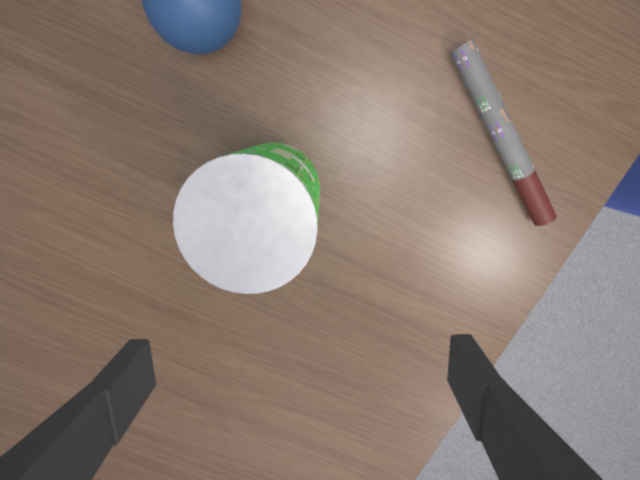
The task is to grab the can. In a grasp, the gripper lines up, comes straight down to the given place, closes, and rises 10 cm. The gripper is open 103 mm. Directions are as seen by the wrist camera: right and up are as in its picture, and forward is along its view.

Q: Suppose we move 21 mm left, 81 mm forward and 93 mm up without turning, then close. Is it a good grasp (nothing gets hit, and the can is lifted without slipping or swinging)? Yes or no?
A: No
